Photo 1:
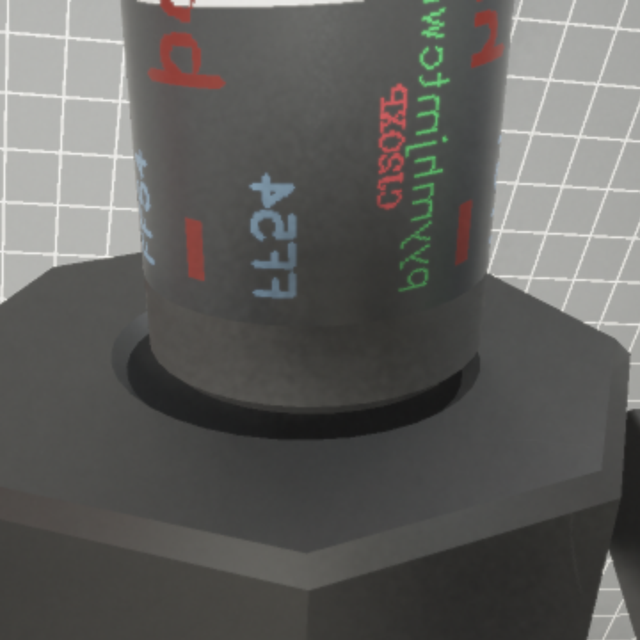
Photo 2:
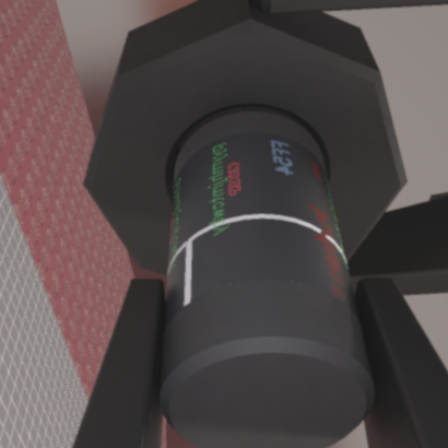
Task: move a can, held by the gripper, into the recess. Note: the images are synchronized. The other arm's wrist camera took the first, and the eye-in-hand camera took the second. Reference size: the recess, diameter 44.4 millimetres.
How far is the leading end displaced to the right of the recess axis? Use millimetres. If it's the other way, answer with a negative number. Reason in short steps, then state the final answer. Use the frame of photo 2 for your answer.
Leading end at (248, 173), recess at (247, 179)
Gap along the axis ≈ 0.9 mm
Pushed straight in, it lands at (248, 171)
Its miss has a component of 1.6 px to the right
Scale that way ≈ 3.45 px/mm
Offset = 1.6 / 3.45 = 0.5 mm
Answer: 0.5

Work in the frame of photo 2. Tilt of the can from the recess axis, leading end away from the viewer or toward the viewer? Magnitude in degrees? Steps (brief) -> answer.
If it were straight, the can would be seen about 34° from end-on
It's seen about 36° from end-on
Its back end leans 36 - 34 = 2° away from the viewer, so its leading end points toward the viewer
Answer: Toward, 2 deg

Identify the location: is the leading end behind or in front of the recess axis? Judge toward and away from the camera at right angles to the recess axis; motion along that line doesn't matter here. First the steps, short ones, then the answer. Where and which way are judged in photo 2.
Photo 2: leading end at (248, 173), recess at (247, 179)
Photo 1: leading end at (311, 342), recess at (292, 348)
Let g be the gap along the axis, d the offset away from photo 2's camera, and s the offset to the right in photo 2
s ≈ 0.5 mm
In photo 2 it looks -1.6 mm out along the axis: 0.57 g + 0.82 d = -1.6
In photo 1 it looks 0.8 mm out along the axis: 0.91 g - 0.09 d - 0.42 s = 0.8
Solving: g = 0.9 mm, d = -2.5 mm
Answer: In front
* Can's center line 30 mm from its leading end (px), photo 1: (312, 109)
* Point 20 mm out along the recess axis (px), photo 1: (297, 200)
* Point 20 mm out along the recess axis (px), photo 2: (250, 221)
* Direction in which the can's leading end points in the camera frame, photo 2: [0.02, -0.71, 0.70]
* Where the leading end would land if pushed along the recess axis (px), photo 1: (311, 348)

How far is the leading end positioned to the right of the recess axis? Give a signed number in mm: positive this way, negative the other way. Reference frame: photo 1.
2.6

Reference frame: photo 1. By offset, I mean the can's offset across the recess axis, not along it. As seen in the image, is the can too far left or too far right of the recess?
Too far right
